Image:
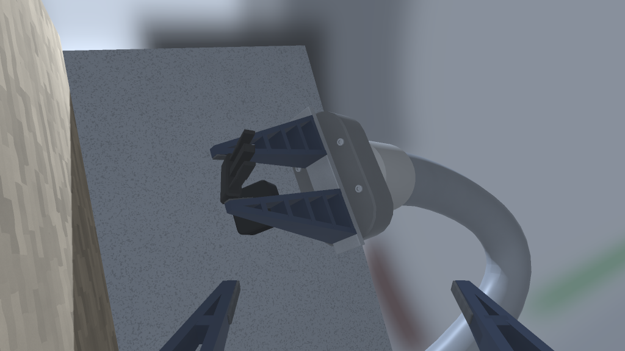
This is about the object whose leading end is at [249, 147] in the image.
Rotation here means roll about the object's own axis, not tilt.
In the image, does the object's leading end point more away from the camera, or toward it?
Toward
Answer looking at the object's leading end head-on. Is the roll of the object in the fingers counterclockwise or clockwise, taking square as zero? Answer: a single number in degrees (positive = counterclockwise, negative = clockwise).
-16
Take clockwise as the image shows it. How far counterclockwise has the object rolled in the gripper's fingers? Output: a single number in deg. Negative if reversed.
-16
